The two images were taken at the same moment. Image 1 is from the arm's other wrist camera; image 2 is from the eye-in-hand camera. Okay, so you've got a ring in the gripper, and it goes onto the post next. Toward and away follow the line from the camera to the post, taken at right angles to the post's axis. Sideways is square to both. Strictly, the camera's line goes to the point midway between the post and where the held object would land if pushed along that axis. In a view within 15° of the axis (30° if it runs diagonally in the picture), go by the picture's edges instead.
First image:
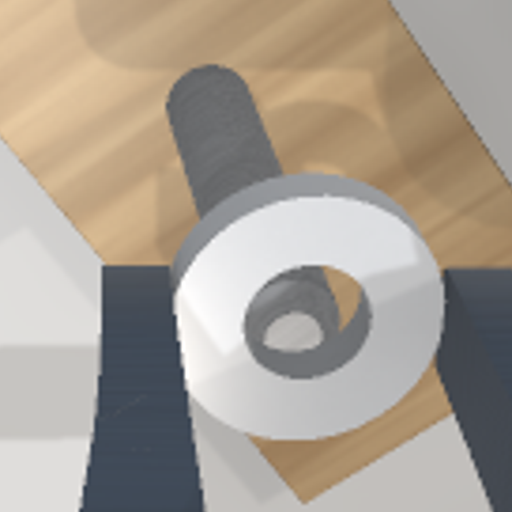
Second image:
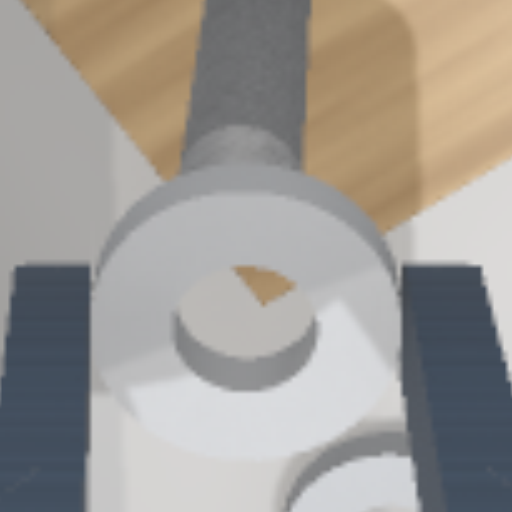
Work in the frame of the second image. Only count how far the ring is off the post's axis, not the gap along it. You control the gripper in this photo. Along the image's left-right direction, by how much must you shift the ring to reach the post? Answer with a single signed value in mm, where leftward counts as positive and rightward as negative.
+1.2 mm
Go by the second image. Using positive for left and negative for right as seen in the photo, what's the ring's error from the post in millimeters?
-1.2 mm
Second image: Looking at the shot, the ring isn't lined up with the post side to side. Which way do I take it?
Left
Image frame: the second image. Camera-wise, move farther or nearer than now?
Nearer
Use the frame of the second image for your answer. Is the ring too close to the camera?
No.
